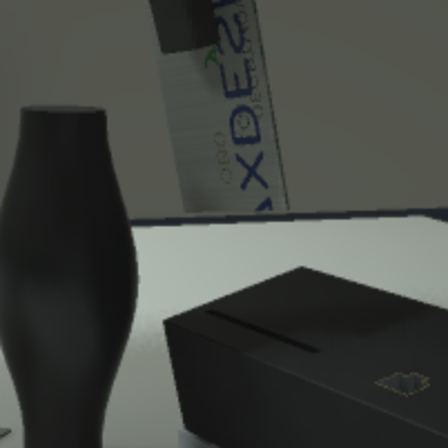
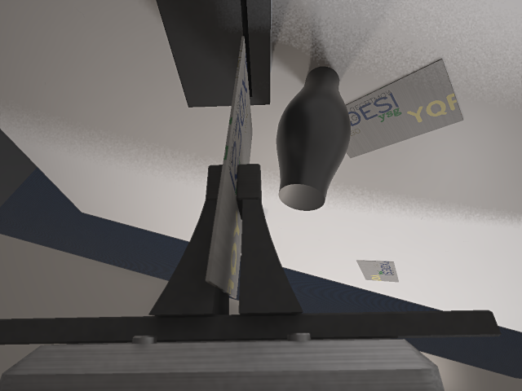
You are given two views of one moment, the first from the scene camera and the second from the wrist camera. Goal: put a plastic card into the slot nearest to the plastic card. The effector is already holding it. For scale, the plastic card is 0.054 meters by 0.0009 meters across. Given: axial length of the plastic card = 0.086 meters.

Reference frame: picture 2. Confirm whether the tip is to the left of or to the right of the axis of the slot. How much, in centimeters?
Right, 0.12 cm
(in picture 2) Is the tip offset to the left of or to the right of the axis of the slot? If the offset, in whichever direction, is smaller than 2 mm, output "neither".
neither
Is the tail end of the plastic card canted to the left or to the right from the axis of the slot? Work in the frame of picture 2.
Left
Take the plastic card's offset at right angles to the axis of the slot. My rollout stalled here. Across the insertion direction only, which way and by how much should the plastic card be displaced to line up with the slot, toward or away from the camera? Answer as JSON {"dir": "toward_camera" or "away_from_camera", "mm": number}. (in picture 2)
{"dir": "toward_camera", "mm": 1.2}
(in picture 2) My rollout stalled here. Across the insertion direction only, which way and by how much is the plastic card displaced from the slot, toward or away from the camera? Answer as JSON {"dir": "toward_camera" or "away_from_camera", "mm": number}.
{"dir": "away_from_camera", "mm": 1.2}
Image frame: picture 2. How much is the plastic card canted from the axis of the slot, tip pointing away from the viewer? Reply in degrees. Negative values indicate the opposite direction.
-9
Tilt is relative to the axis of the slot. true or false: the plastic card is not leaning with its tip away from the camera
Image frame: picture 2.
true
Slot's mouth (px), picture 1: (259, 330)
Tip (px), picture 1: (233, 211)
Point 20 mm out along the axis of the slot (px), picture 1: (248, 264)
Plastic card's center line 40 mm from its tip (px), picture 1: (207, 61)
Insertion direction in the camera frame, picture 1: [0.19, 0.87, 0.45]
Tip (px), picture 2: (248, 93)
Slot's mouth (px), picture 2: (246, 51)
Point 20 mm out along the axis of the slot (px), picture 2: (246, 72)
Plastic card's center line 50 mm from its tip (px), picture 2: (237, 191)
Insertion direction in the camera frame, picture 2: [-0.01, -0.82, 0.57]
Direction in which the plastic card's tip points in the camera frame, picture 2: [0.07, -0.90, 0.43]
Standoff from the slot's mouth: 3.53 cm
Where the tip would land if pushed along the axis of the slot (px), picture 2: (249, 53)
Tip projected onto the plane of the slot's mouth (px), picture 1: (254, 330)
